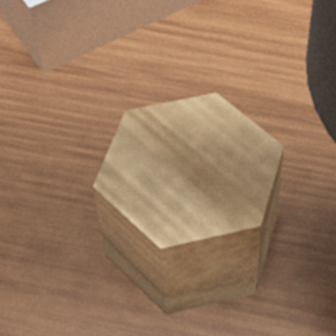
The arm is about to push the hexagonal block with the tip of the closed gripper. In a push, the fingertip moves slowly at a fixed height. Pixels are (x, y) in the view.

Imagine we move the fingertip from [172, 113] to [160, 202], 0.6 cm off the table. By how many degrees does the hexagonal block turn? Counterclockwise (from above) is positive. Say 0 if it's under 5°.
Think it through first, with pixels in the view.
In the view, it goes mostly down.
The center of mass is at [191, 203]. Projected to the push's height, it's at [192, 225].
The push's line passes left of the center of mass.
Pushing down, left of the center of mass, turns it counterclockwise.
Answer: 23
